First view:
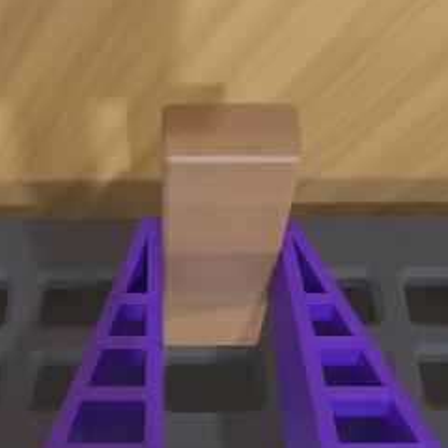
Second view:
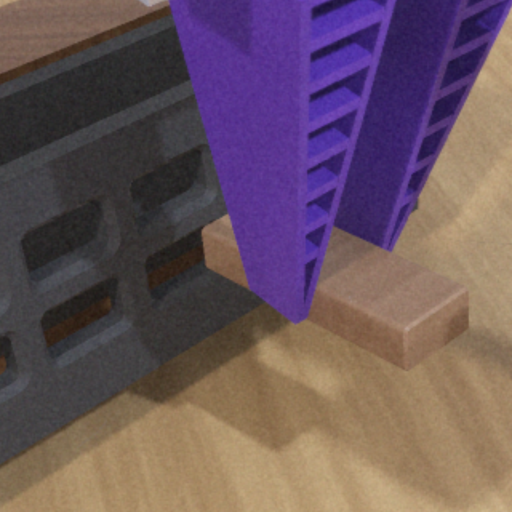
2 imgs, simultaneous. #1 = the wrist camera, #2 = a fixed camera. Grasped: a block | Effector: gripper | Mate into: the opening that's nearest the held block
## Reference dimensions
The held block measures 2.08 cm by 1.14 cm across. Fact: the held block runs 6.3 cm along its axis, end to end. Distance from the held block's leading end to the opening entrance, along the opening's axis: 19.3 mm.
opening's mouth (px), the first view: (210, 378)
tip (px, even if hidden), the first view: (208, 323)
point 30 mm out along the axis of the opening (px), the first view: (219, 322)
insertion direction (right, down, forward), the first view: [0.00, 0.50, 0.87]
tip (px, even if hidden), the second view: (235, 230)
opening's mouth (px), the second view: (174, 190)
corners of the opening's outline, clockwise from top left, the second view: (134, 184), (206, 148), (213, 195), (143, 232)
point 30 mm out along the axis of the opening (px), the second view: (259, 228)
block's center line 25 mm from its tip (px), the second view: (310, 266)
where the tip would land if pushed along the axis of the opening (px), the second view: (182, 206)
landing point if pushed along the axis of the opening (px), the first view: (204, 358)

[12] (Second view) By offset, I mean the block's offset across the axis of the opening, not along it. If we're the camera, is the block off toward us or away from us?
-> away from us

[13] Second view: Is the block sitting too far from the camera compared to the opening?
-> Yes

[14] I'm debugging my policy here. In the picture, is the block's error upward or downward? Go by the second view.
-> Downward

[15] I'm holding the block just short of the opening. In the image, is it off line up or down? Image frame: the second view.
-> down
